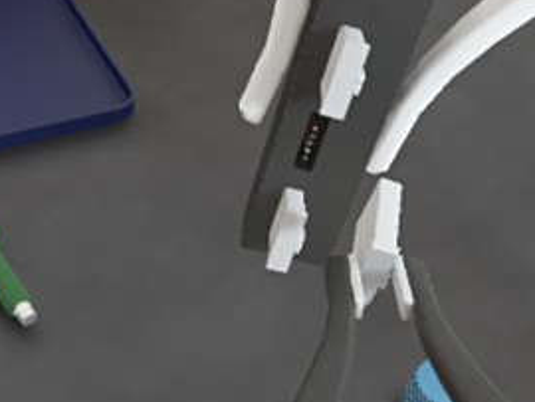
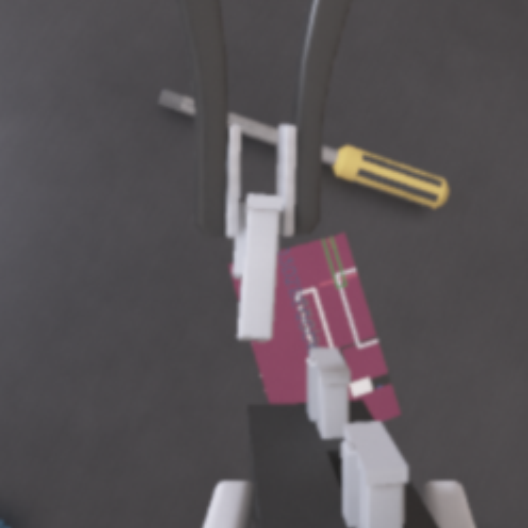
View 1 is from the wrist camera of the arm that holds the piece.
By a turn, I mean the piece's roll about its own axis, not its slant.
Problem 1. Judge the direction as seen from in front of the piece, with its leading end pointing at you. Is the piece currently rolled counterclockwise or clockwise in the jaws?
Counterclockwise

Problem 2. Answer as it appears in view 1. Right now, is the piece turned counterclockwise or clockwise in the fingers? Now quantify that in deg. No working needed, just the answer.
Clockwise, 14°
